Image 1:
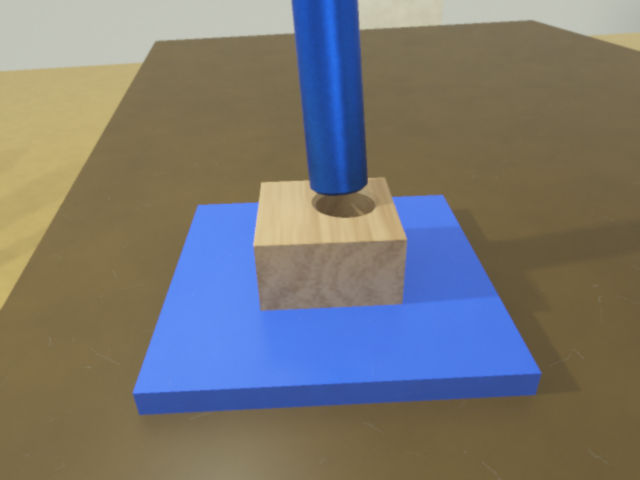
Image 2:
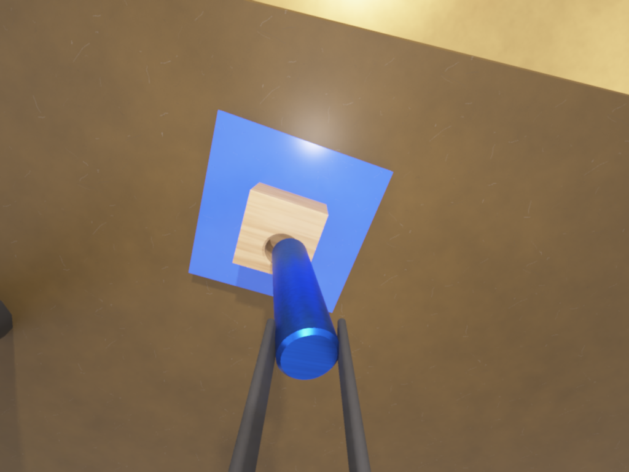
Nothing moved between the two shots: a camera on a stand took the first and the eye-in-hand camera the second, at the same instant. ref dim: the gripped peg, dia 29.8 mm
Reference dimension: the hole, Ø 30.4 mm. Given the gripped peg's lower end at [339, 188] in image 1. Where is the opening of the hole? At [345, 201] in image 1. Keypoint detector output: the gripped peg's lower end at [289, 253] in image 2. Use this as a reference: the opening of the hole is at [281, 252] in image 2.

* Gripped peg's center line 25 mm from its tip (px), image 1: [335, 139]
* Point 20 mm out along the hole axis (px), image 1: [345, 164]
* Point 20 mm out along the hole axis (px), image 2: [278, 262]
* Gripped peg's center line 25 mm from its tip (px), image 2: [292, 267]
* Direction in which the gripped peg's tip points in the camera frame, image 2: [-0.17, -0.35, 0.92]
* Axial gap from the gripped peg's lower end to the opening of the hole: 4 mm
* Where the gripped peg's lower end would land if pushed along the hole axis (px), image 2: [289, 251]
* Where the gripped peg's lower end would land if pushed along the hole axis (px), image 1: [339, 195]
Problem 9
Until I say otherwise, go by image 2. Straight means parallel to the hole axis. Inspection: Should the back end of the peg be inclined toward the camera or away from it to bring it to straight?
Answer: The back end should be inclined 3° away from the camera.
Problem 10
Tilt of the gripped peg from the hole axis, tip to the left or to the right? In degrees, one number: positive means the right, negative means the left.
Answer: -9
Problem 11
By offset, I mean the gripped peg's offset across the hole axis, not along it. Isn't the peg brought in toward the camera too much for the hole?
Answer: Yes
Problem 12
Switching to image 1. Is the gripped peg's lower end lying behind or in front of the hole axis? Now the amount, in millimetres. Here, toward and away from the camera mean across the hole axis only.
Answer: 6 mm behind
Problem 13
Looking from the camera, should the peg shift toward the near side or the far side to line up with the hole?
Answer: Near side
